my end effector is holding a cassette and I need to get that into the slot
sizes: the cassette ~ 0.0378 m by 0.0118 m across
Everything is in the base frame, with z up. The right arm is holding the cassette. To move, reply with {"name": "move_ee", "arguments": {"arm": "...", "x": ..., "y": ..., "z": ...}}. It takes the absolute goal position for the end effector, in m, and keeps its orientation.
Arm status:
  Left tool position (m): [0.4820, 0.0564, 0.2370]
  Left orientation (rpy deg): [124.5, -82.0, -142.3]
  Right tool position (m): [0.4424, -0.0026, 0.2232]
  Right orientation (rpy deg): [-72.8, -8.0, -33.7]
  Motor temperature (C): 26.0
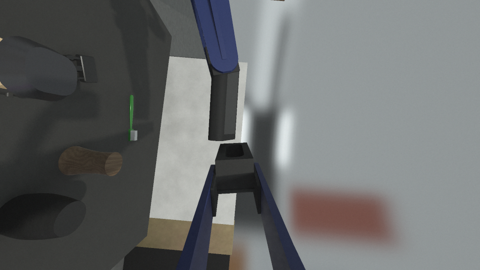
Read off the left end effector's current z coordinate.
0.2370
